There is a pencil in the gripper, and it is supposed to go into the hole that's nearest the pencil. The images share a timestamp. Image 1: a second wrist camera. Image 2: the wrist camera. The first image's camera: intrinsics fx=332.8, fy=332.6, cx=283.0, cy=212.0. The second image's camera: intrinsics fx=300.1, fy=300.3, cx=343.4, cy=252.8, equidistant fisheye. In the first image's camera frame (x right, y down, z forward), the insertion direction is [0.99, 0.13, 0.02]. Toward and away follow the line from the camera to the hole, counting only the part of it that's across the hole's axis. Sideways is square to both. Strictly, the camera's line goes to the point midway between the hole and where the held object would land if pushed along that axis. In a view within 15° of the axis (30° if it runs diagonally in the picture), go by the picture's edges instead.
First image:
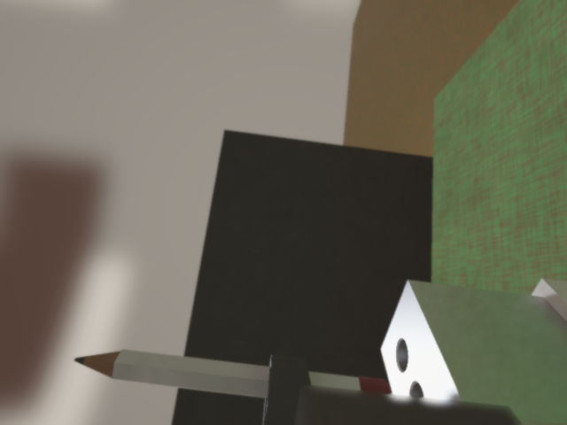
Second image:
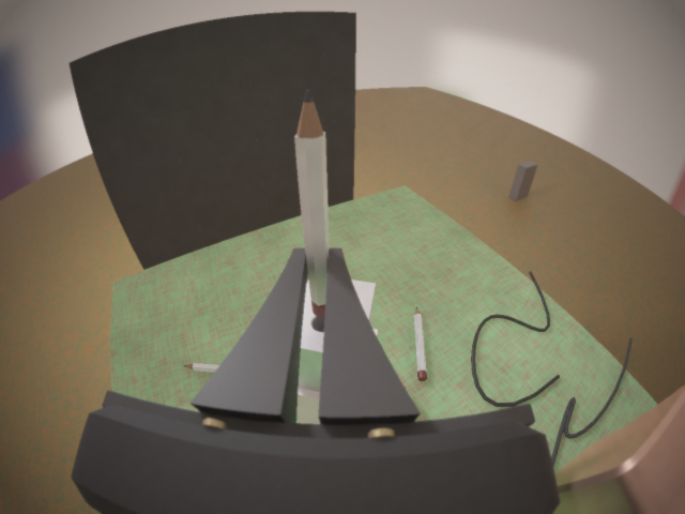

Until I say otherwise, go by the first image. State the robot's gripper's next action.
It's lined up and straight, so push it straight in.
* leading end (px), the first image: (387, 396)
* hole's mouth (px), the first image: (416, 401)
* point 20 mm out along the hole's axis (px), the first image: (349, 393)
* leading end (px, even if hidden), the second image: (322, 311)
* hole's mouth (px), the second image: (322, 322)
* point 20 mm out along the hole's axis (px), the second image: (320, 294)
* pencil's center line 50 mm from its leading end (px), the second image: (315, 217)
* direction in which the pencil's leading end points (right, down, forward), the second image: [0.00, 0.76, 0.66]
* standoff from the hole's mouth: 9 mm
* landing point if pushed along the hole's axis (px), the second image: (323, 322)
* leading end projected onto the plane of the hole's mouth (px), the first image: (416, 400)
